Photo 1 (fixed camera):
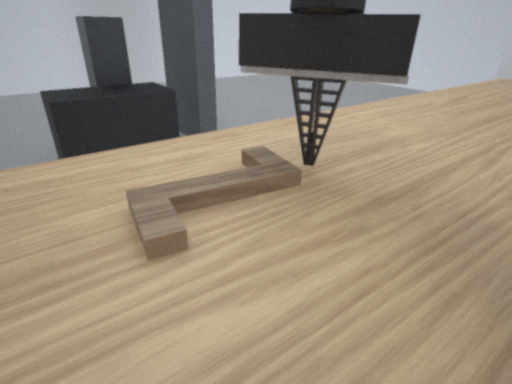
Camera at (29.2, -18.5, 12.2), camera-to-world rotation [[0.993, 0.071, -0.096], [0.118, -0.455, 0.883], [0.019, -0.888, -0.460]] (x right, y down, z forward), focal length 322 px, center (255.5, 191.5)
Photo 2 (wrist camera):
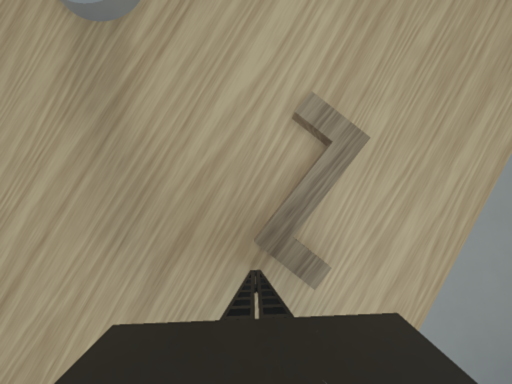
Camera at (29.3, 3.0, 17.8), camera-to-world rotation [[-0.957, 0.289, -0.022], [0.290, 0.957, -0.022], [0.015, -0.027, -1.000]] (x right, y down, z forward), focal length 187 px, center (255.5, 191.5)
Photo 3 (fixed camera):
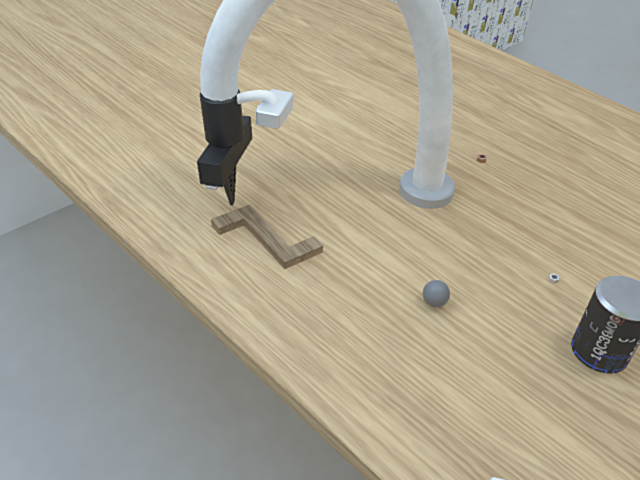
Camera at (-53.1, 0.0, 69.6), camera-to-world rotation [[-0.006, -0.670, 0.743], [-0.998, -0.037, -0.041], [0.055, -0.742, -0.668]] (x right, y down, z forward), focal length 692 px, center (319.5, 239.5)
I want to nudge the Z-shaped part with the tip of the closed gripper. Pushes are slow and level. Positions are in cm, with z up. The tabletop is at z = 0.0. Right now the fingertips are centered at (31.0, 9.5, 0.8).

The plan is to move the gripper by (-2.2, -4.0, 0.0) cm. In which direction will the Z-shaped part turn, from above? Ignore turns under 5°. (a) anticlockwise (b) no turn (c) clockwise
c

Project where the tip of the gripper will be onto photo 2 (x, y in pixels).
(265, 222)

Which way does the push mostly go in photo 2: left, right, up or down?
up
